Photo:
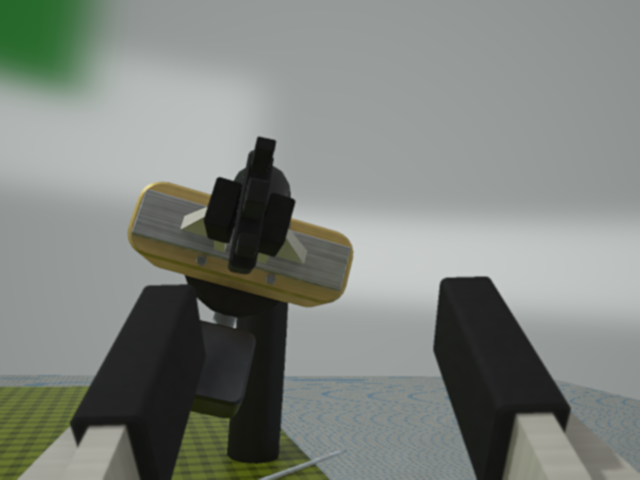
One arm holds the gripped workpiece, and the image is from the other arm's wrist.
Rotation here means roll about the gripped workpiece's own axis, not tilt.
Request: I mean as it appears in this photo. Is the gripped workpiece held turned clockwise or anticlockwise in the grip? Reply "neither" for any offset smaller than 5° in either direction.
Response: Anticlockwise

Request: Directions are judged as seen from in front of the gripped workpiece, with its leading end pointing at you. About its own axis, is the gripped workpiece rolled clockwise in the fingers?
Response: No

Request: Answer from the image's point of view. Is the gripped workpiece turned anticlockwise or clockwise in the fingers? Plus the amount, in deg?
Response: 6° anticlockwise
